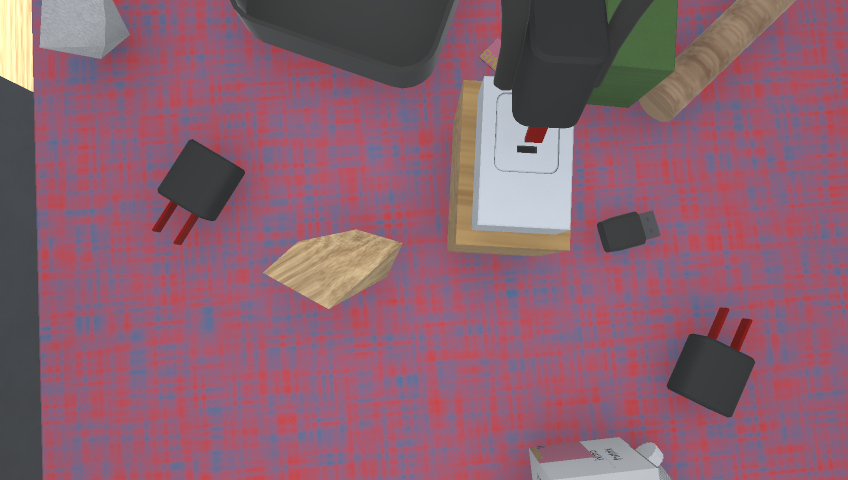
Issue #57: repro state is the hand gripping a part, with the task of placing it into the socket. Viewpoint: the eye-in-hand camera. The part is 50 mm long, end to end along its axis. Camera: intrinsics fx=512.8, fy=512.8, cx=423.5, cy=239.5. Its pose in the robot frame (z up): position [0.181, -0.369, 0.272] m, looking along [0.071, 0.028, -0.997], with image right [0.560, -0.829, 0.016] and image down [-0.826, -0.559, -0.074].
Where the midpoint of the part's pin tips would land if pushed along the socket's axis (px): [527, 133]
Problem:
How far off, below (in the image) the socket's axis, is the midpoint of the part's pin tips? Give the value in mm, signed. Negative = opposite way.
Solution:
0.1
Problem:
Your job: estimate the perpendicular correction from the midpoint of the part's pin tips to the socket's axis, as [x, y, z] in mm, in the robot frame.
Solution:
[0.1, -0.1, 0.0]
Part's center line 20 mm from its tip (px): [545, 90]
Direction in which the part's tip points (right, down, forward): [-0.01, 0.38, 0.92]
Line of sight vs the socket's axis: 20°
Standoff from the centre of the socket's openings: 8.3 mm
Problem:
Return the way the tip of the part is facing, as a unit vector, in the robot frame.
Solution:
[-0.26, -0.18, -0.95]
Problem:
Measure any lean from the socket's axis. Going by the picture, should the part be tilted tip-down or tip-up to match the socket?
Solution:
tip-up
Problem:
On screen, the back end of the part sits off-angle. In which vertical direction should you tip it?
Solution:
Down
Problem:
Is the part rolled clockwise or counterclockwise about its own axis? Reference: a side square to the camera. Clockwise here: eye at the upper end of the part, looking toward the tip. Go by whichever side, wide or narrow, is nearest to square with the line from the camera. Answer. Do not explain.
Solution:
Counterclockwise
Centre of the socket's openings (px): [527, 132]
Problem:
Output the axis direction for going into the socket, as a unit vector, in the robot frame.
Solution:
[0.00, 0.00, -1.00]
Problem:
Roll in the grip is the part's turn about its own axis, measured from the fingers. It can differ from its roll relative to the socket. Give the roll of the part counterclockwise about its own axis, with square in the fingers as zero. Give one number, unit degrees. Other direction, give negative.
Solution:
-4
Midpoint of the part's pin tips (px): [532, 126]
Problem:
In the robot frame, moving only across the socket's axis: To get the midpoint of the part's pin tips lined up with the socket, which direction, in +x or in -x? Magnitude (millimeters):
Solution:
+x, 0.1 mm
